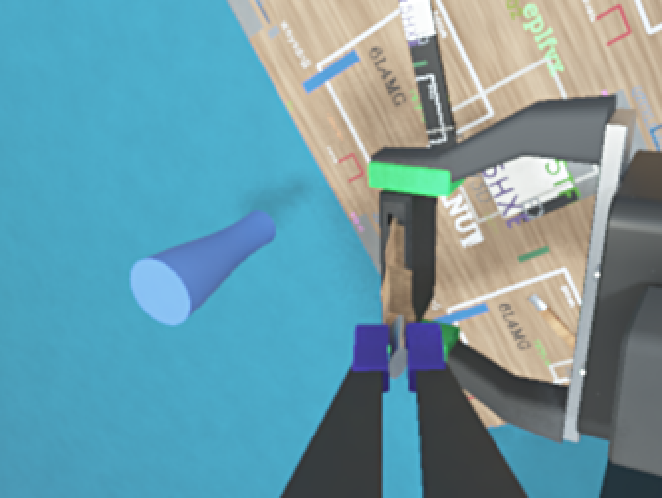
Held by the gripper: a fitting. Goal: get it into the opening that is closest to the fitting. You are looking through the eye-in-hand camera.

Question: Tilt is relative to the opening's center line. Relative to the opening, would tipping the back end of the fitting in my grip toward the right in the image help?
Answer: No

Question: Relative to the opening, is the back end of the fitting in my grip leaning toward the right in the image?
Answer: Yes

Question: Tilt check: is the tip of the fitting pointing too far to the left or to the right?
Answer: left

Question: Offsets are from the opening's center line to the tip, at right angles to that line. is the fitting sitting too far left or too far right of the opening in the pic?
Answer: too far right
